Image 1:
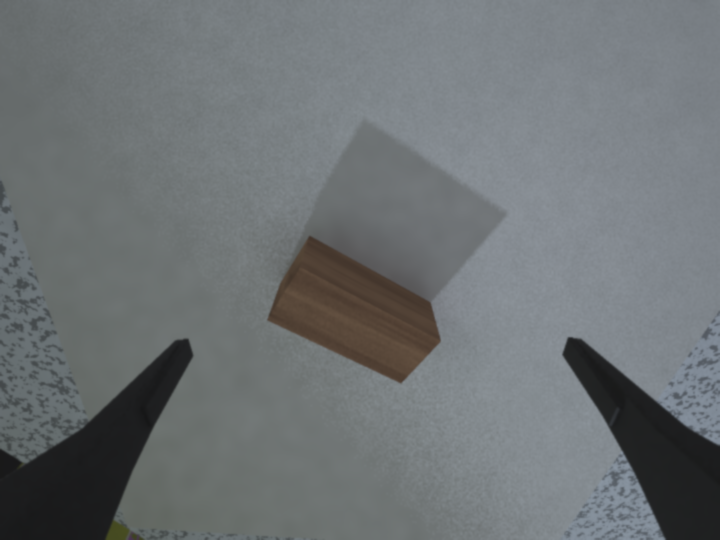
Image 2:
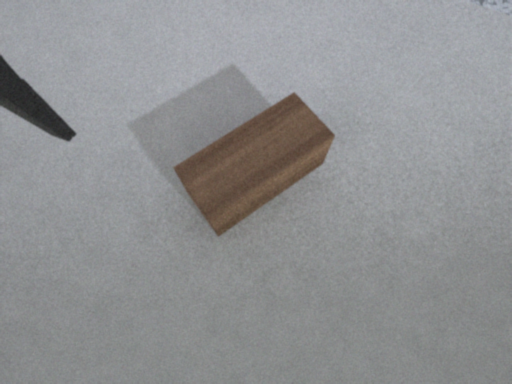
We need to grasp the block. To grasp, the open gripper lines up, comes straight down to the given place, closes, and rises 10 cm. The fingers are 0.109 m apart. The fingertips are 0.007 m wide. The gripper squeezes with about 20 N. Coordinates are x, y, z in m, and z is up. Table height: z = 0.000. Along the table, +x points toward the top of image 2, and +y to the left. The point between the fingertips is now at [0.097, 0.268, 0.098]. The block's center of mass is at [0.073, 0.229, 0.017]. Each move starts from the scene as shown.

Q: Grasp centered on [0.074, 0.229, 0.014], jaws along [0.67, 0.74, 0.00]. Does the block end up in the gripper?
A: Yes.

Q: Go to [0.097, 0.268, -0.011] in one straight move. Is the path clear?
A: No.

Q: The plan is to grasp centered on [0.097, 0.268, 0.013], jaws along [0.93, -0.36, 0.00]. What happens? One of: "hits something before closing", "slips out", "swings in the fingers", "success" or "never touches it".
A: never touches it
